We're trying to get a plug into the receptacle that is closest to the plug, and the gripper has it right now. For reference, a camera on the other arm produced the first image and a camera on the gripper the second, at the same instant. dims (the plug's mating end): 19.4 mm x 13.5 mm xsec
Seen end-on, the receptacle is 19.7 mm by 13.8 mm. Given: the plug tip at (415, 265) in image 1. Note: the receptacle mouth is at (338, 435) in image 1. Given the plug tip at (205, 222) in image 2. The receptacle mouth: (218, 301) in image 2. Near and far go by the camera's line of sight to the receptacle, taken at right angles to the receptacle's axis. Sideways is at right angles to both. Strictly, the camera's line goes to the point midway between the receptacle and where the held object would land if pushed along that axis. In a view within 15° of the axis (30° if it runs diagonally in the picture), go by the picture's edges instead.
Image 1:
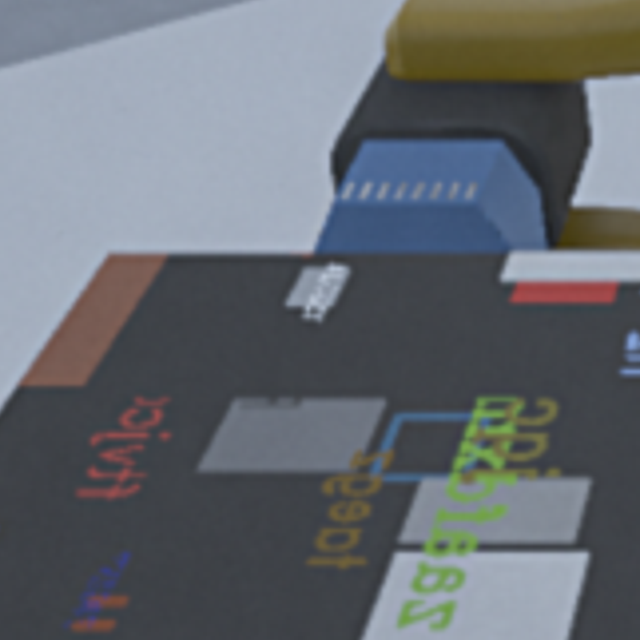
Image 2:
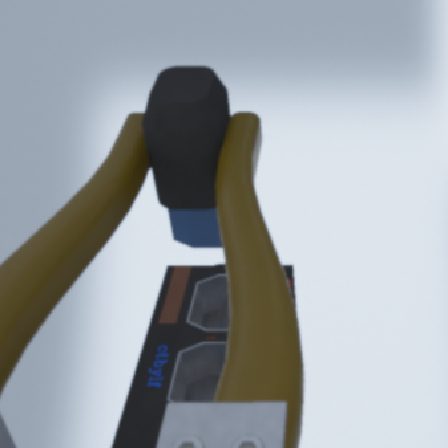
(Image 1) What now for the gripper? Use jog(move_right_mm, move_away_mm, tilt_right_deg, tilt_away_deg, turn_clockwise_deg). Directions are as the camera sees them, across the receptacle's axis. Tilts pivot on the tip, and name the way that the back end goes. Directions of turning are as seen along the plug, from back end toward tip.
jog(0.0, 0.0, 0, 0, 0)
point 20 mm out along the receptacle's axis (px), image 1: (393, 315)
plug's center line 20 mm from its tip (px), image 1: (458, 171)
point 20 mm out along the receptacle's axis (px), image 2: (209, 249)
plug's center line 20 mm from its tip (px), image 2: (195, 160)
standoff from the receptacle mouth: 29.4 mm
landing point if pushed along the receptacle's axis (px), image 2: (218, 301)
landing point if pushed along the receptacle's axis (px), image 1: (338, 435)
